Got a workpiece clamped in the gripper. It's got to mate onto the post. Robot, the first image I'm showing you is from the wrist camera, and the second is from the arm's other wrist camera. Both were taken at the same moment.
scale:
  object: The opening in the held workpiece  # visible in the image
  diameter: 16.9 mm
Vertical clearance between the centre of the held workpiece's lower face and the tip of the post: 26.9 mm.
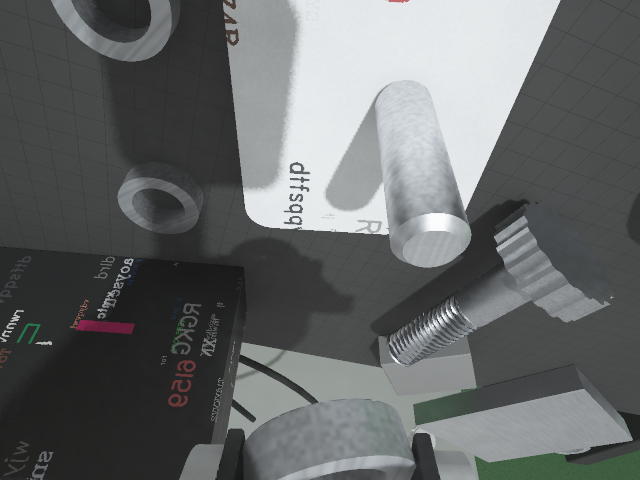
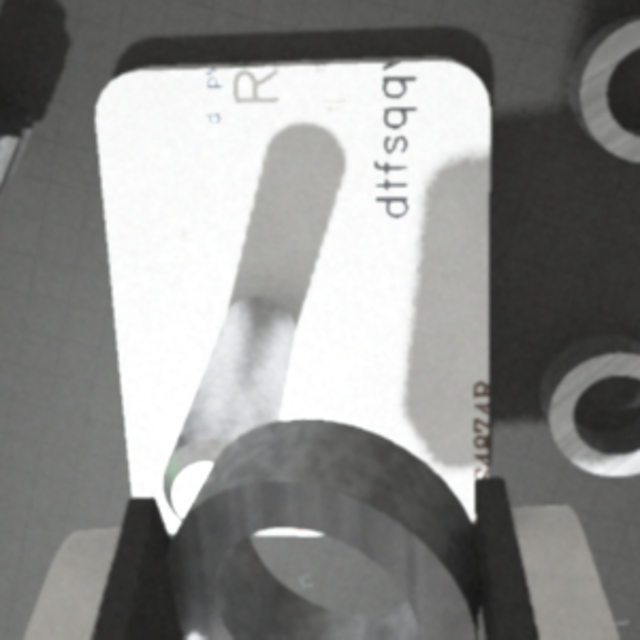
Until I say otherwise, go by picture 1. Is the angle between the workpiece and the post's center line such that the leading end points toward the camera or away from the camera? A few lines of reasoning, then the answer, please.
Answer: If it were straight, the workpiece would be seen about 74° from end-on
It's seen about 70° from end-on
Its tail end leans 74 - 70 = 4° toward the camera, so its leading end points away from the camera
Answer: Away

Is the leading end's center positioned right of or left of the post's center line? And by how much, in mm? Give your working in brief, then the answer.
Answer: Leading end at (322, 436), post at (431, 249)
Gap along the axis ≈ 26.9 mm
Pushed straight on, it lands at (325, 296)
Its miss has a component of 108.6 px left
Scale that way ≈ 5.31 px/mm
Offset = 108.6 / 5.31 = 20.5 mm
Answer: Left, 20.5 mm

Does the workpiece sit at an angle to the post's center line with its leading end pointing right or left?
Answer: Left

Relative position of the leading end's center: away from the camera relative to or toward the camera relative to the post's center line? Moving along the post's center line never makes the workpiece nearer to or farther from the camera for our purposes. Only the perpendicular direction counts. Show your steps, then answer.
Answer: Picture 1: leading end at (322, 436), post at (431, 249)
Picture 2: leading end at (336, 538), post at (211, 497)
Let g be the gap along the axis, d the offset away from picture 1's camera, and s the offset to the right in picture 1
s ≈ -20.5 mm
In picture 1 it looks 26.4 mm out along the axis: 0.78 g + 0.62 d + 0.11 s = 26.4
In picture 2 it looks 0.4 mm out along the axis: 0.62 g - 0.68 d + 0.38 s = 0.4
Solving: g = 26.9 mm, d = 12.4 mm
Answer: Away
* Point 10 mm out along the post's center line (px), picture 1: (441, 297)
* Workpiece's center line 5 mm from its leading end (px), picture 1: (329, 469)
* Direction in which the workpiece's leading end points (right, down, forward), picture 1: [-0.19, -0.68, 0.71]
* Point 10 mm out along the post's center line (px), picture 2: (195, 554)
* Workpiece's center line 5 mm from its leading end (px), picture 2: (322, 585)
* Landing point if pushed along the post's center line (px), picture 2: (343, 381)

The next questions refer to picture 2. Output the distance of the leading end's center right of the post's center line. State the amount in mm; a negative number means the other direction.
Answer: 13.7
